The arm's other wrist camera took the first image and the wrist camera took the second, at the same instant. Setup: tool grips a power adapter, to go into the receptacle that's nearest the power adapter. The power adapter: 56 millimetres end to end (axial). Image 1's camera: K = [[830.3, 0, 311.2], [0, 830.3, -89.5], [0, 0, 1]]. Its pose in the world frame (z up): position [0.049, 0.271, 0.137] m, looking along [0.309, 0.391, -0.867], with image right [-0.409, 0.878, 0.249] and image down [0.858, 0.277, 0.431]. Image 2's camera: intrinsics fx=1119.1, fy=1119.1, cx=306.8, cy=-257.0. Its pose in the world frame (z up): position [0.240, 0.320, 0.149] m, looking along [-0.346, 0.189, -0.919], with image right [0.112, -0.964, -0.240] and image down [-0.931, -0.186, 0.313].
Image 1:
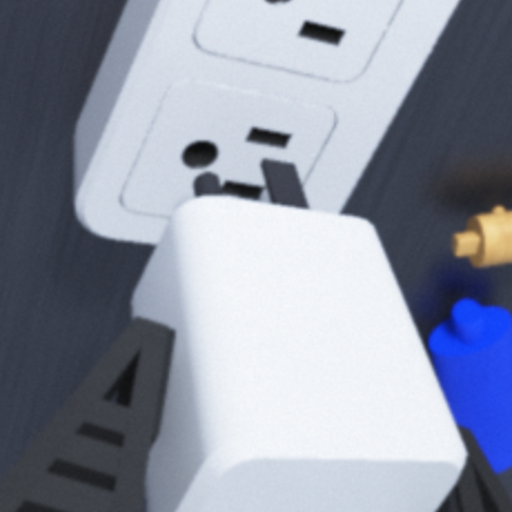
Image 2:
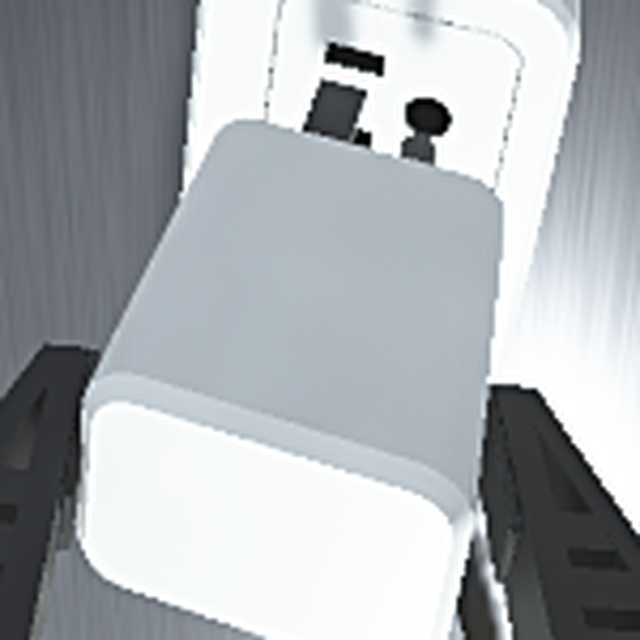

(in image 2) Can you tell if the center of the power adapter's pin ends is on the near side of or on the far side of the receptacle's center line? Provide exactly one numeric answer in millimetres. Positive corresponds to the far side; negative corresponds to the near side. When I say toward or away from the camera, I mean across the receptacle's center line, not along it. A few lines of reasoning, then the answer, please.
Image 2: tip at (375, 135), receptacle at (385, 106)
Image 1: tip at (236, 185), receptacle at (230, 160)
Let g be the gap along the axis, d the offset away from image 2's camera, and s the offset to the right in image 2
s ≈ -0.2 mm
In image 2 it looks 3.8 mm out along the axis: 0.61 g + 0.79 d = 3.8
In image 1 it looks 4.5 mm out along the axis: 0.69 g - 0.57 d - 0.45 s = 4.5
Solving: g = 6.3 mm, d = -0.1 mm
So: -0.1
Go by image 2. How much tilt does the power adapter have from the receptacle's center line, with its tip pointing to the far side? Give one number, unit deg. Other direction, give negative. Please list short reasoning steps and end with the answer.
Tip at (375, 135)
50 mm back along its center line: (274, 482)
If it were straight, that would be at (275, 482)
The difference has a component of 0.3 px to the far side
At about 7.63 px/mm, that's 0.3 / 7.63 = 0.0 mm
Its tail end leans asin(0.0 / 50) = 0° that way
So: 0
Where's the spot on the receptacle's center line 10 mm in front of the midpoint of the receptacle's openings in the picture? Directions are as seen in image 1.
(239, 200)
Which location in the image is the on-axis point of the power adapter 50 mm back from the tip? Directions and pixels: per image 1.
(305, 473)
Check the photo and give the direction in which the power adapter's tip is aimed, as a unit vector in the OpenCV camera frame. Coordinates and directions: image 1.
[-0.25, -0.43, 0.87]
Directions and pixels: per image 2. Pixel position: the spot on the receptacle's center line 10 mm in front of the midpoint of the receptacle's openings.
(371, 153)
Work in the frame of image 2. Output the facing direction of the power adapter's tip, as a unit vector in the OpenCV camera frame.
[0.24, -0.31, 0.92]
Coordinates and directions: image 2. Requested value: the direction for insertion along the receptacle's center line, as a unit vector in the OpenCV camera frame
[0.24, -0.31, 0.92]
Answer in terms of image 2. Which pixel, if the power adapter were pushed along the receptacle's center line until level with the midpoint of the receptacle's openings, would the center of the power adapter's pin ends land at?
(384, 106)
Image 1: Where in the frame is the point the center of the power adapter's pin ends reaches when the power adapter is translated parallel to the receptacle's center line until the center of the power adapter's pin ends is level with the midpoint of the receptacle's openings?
(230, 160)
